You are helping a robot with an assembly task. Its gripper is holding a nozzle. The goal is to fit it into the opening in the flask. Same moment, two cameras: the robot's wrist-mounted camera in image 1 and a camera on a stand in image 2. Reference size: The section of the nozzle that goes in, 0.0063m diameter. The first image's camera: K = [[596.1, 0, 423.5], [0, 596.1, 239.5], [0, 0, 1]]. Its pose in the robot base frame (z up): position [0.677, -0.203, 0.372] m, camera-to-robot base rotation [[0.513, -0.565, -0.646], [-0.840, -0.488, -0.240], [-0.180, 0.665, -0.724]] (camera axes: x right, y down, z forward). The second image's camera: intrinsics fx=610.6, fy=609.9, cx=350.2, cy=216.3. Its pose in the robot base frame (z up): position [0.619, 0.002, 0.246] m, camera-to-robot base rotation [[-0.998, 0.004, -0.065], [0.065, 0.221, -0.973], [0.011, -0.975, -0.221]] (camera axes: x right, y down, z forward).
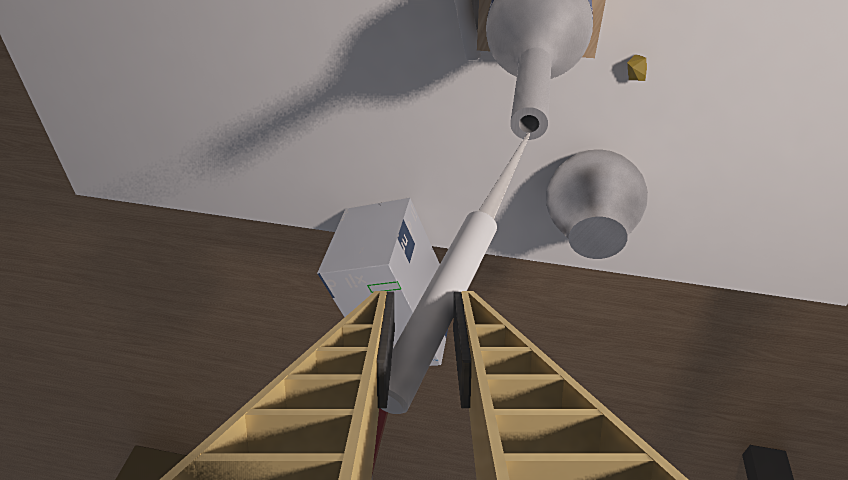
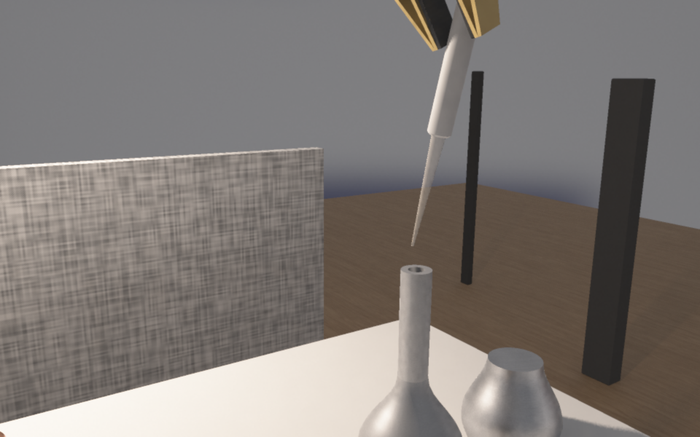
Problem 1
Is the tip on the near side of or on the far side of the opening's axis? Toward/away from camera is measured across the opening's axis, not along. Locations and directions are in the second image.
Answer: near side

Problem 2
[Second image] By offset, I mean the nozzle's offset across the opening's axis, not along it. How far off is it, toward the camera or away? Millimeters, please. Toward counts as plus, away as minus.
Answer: +2 mm

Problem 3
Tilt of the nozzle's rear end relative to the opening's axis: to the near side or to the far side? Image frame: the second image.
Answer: near side

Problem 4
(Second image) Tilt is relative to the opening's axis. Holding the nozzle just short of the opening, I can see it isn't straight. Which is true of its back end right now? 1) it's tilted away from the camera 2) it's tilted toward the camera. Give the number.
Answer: 2
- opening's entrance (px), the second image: (416, 269)
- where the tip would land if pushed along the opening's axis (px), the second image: (411, 270)
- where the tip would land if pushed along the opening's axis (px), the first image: (530, 117)
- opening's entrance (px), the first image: (529, 123)
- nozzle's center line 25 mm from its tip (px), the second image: (424, 196)
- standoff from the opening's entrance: 12 mm
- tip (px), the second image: (412, 245)
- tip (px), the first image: (528, 133)

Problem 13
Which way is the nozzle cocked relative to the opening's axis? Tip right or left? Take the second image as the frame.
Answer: left

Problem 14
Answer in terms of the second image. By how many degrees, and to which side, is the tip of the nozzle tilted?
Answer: 10.4° to the left
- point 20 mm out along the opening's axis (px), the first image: (526, 151)
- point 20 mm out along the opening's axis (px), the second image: (418, 228)
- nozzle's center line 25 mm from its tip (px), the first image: (508, 171)
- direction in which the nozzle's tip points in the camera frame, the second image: [-0.17, 0.91, 0.37]

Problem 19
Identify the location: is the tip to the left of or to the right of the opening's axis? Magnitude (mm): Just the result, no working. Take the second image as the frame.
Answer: 2 mm left
